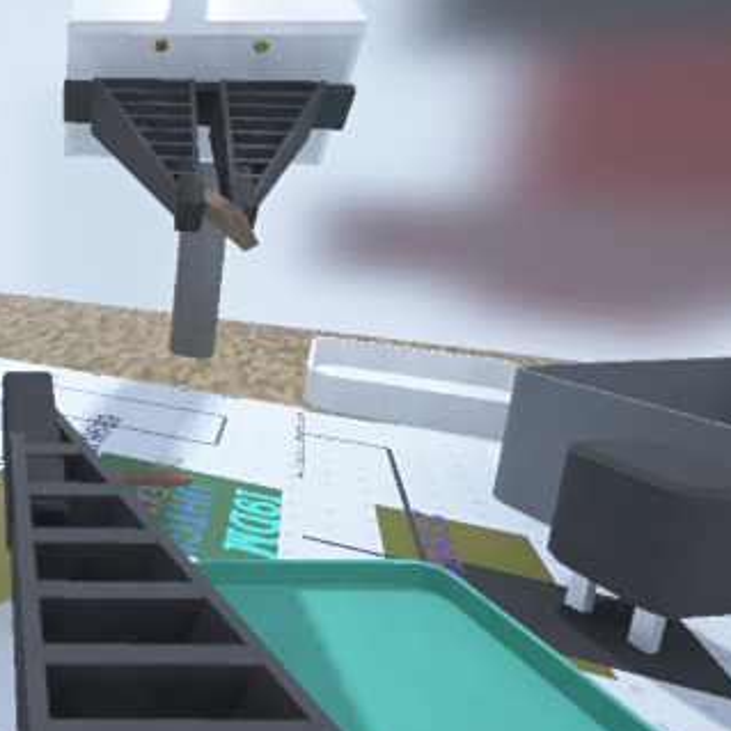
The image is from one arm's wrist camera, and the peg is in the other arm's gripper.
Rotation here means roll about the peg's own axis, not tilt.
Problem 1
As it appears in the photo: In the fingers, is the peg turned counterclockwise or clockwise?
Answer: counterclockwise
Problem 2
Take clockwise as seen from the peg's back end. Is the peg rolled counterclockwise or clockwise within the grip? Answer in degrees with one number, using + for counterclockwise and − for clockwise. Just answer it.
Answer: -31
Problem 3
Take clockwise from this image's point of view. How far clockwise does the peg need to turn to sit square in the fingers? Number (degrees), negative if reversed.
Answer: 31
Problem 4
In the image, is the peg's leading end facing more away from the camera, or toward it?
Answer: toward
